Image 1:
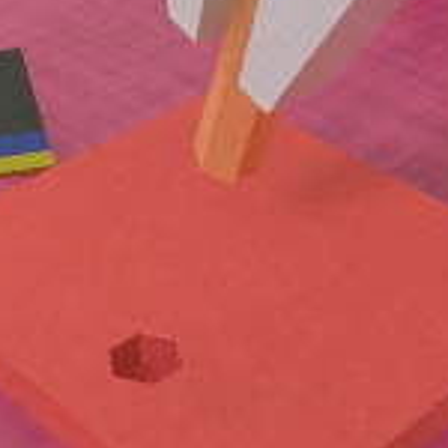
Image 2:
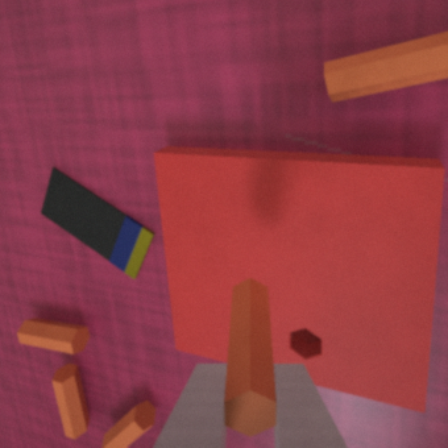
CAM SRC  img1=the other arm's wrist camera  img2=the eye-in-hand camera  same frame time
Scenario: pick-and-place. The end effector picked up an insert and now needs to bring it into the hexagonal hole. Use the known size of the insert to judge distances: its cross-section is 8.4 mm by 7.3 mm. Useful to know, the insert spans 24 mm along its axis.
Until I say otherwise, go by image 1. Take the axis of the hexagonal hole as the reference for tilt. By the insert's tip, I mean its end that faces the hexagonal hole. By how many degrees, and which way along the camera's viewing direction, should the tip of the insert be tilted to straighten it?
14° toward the camera
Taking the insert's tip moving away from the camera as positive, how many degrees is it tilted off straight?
14°
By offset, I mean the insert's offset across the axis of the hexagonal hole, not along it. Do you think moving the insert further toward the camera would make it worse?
No
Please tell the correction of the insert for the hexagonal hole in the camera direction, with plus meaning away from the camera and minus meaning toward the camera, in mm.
-21.0 mm
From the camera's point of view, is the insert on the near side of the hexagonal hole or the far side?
The far side.
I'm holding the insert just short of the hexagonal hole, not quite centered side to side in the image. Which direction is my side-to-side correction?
Leftward.
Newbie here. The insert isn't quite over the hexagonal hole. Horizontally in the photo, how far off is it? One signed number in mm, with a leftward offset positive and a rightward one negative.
-9.7 mm
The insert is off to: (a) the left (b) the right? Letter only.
b
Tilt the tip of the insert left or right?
Right
